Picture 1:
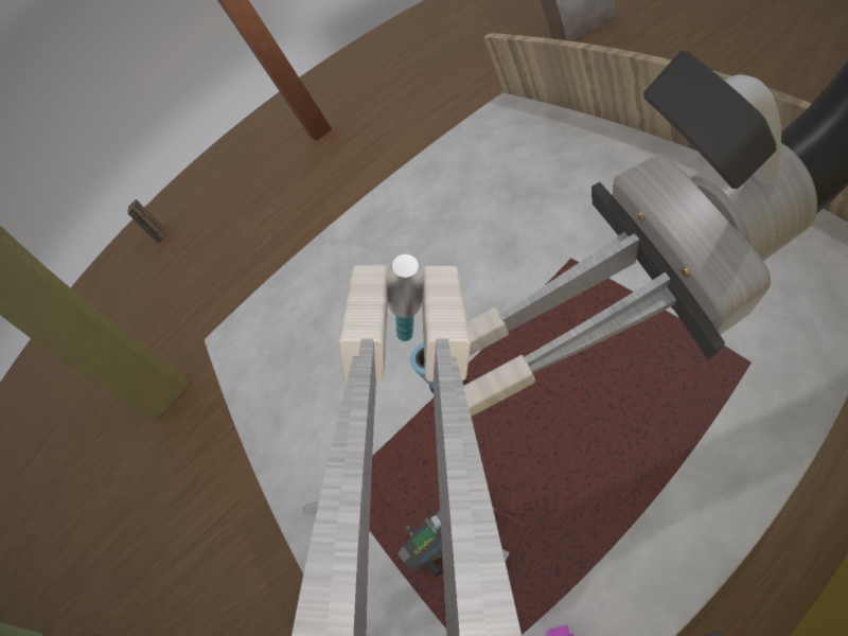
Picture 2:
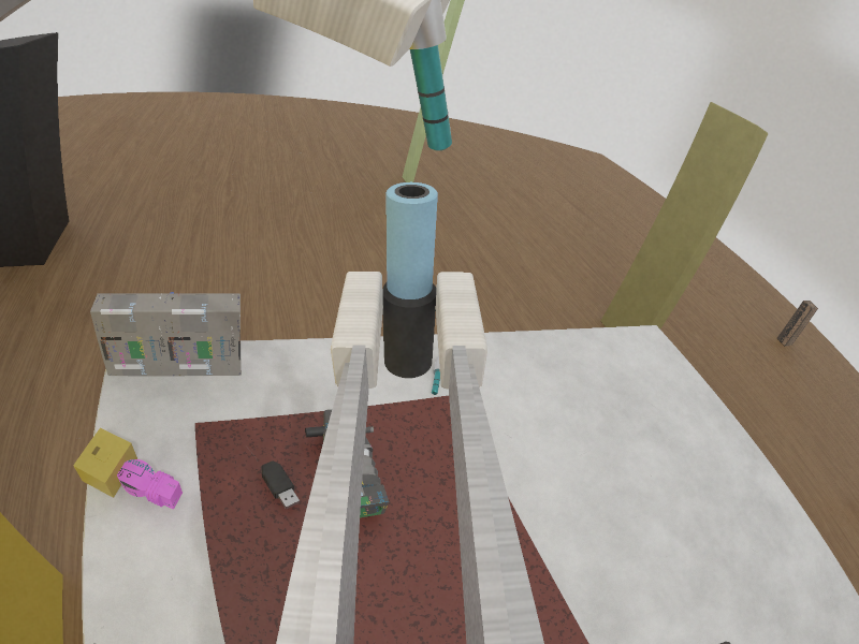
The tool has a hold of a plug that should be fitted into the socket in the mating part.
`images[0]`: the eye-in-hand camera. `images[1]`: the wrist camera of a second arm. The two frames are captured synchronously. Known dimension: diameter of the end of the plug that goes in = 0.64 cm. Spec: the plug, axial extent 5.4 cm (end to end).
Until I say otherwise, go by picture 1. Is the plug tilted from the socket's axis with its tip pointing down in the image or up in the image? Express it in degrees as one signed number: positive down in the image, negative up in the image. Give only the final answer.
-4
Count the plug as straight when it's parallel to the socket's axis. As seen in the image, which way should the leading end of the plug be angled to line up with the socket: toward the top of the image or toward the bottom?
bottom
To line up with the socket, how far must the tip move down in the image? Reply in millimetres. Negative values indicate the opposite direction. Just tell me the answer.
5.4
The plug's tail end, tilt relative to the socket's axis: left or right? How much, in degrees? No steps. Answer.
19° right
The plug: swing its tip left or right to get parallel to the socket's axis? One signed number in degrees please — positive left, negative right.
-19
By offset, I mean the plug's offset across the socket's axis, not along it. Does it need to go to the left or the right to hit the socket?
right
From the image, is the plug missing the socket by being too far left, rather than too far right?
Yes
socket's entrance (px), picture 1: [426, 357]
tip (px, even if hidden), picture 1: [404, 334]
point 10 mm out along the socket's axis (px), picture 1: [419, 348]
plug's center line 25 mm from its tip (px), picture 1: [404, 308]
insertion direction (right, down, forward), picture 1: [0.28, 0.42, 0.86]
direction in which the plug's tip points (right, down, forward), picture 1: [-0.04, 0.37, 0.93]
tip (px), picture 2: [440, 146]
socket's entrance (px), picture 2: [412, 191]
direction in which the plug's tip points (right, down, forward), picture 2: [0.14, 0.55, 0.82]
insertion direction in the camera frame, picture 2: [-0.04, 0.76, 0.65]
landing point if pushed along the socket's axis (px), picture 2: [437, 188]
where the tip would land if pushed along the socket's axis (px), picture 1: [414, 345]
